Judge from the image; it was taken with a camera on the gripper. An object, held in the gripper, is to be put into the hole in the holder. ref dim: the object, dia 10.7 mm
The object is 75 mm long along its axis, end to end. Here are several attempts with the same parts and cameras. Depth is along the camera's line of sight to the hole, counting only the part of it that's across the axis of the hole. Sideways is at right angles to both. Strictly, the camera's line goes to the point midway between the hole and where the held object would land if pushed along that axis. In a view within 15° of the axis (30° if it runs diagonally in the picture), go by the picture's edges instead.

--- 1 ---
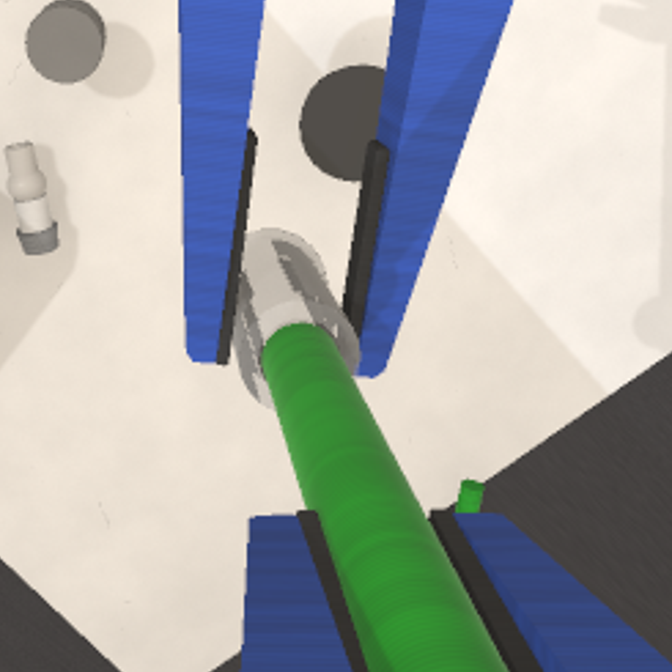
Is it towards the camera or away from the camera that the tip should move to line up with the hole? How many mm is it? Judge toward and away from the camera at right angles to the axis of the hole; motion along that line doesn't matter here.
0.0 mm

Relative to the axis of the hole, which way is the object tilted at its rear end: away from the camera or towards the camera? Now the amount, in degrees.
0.0 degrees

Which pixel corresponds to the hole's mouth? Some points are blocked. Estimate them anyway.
[299, 358]

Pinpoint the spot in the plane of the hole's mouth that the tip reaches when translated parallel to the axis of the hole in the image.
[299, 358]

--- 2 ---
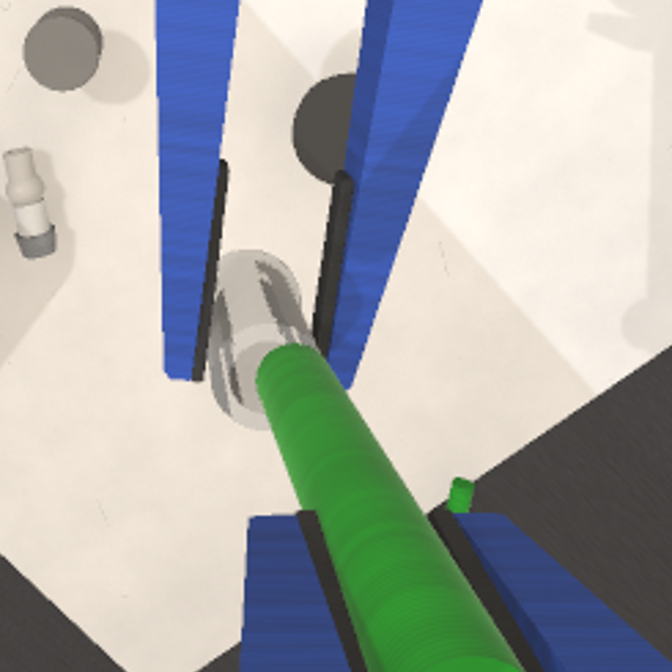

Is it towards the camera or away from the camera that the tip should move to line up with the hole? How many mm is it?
Away, 2.0 mm

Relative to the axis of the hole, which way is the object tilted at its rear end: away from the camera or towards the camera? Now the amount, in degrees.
Towards, 3.8 degrees

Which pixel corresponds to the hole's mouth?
[268, 377]

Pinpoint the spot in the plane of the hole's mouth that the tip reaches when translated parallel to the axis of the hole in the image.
[286, 359]

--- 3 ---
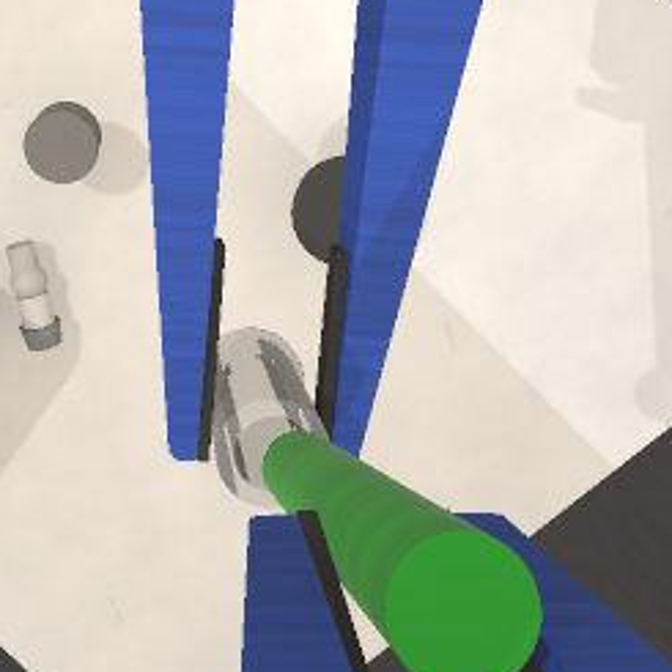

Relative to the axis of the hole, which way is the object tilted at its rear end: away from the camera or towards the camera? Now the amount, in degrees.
Towards, 14.1 degrees

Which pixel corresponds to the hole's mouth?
[273, 453]

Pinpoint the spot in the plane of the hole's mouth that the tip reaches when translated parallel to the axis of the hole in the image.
[292, 448]

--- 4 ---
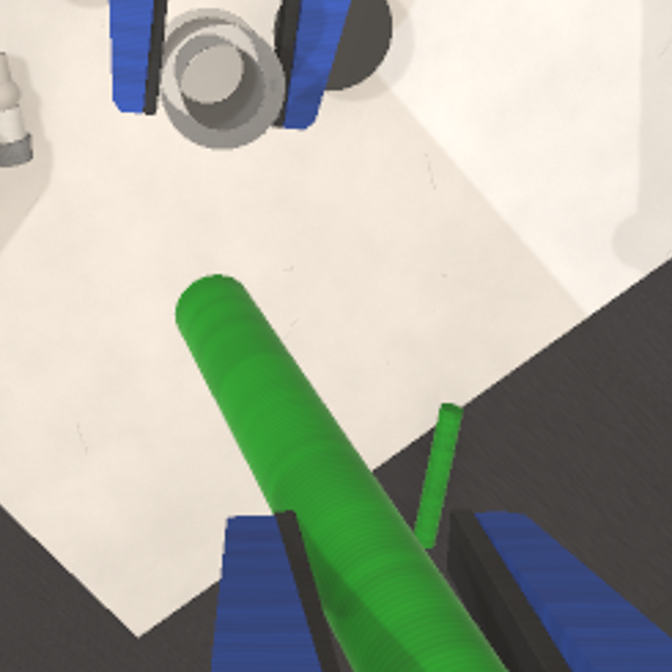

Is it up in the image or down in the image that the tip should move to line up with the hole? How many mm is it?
Up, 29.1 mm

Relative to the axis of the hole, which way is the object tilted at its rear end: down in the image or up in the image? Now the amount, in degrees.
Down, 9.9 degrees

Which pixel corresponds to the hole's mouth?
[223, 88]

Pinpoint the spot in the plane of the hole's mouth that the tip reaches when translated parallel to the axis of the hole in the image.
[209, 291]

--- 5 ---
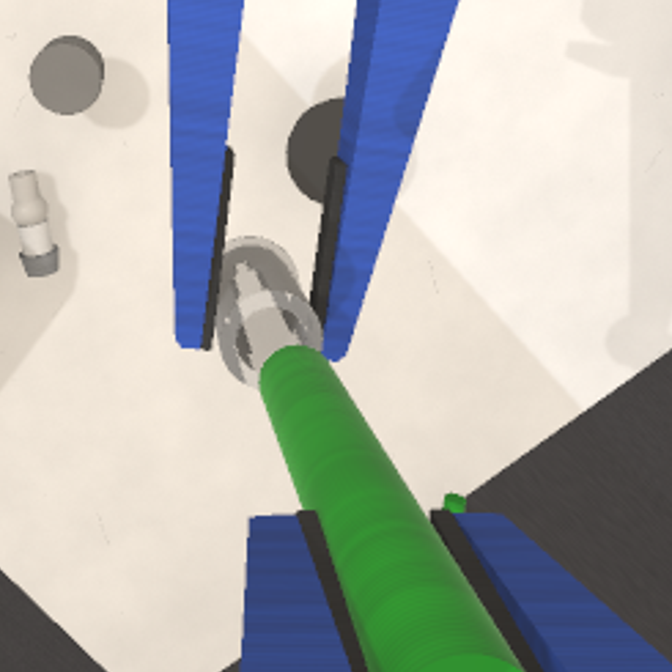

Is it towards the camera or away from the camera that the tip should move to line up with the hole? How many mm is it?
Away, 1.6 mm

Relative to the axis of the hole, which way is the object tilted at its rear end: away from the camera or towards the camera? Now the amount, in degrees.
Towards, 1.9 degrees

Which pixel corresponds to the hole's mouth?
[271, 341]

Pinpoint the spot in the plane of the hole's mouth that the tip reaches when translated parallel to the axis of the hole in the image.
[274, 329]

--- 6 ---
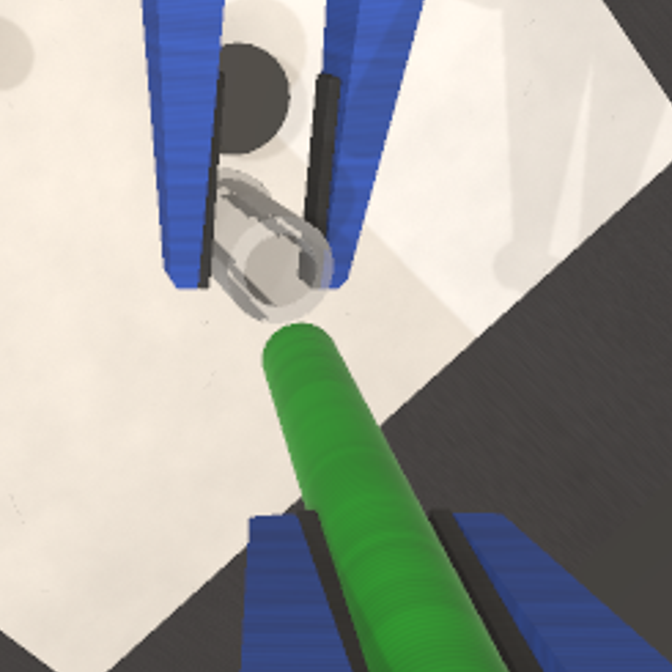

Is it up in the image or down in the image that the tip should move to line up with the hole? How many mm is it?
Up, 8.1 mm

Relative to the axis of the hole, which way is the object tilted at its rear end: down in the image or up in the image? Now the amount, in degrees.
Down, 0.8 degrees

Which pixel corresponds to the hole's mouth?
[280, 270]

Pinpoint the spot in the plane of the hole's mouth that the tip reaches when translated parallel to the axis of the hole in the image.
[265, 321]

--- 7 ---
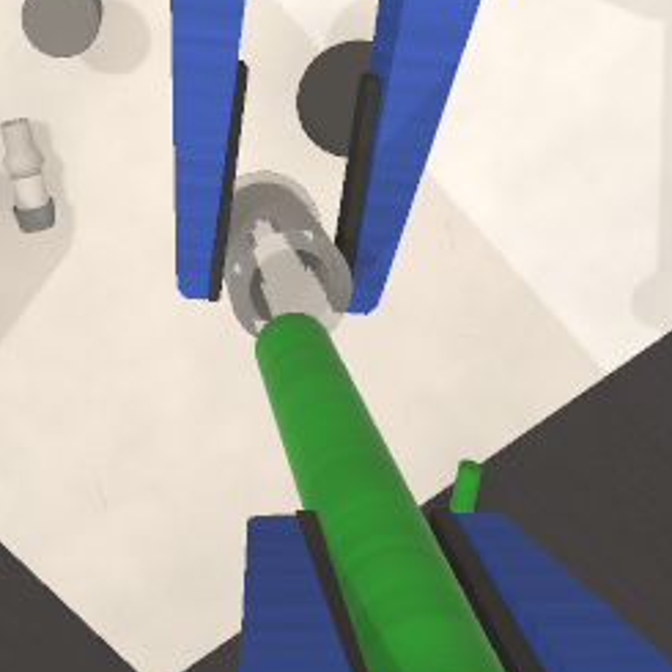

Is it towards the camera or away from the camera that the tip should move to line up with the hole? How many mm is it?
Towards, 7.6 mm

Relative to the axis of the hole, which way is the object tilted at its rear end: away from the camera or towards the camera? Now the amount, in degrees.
Away, 2.3 degrees

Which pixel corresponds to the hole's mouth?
[290, 289]

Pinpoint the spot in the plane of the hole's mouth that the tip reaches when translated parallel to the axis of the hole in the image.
[291, 344]

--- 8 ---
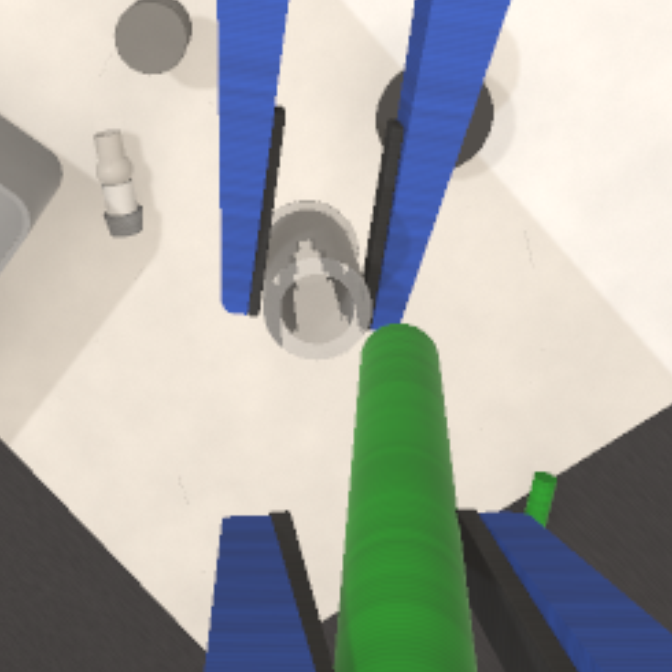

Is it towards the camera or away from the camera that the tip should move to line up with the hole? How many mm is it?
Towards, 3.5 mm

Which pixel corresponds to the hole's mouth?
[317, 309]

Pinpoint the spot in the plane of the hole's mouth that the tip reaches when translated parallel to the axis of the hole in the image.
[381, 313]
